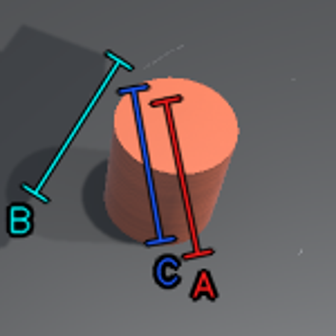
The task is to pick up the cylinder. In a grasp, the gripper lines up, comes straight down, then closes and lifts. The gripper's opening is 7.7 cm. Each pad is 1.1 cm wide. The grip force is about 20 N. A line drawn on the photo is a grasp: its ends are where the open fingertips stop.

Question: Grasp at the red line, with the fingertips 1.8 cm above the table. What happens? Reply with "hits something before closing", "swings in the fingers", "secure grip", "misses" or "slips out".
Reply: secure grip
